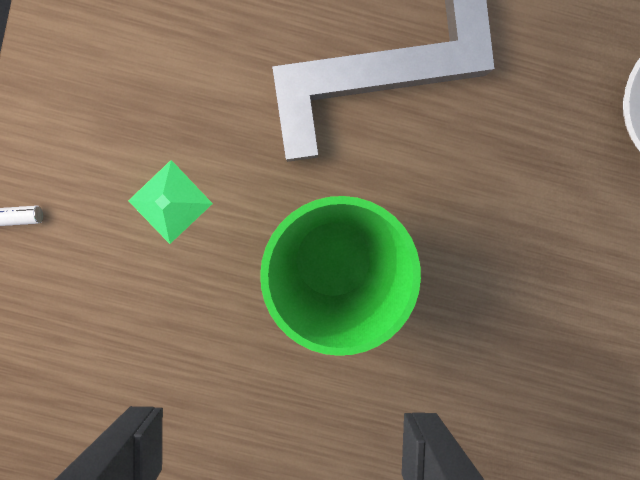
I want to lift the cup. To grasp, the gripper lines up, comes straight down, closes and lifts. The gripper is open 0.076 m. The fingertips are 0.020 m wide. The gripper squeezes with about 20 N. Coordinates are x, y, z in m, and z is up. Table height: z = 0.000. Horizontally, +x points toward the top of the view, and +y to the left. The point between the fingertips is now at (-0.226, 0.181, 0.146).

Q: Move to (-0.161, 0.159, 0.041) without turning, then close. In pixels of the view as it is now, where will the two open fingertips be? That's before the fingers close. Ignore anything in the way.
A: (263, 222) and (409, 226)

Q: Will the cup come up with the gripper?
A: Yes

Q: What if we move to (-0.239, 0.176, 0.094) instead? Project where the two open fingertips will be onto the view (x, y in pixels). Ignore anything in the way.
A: (211, 409) and (391, 413)
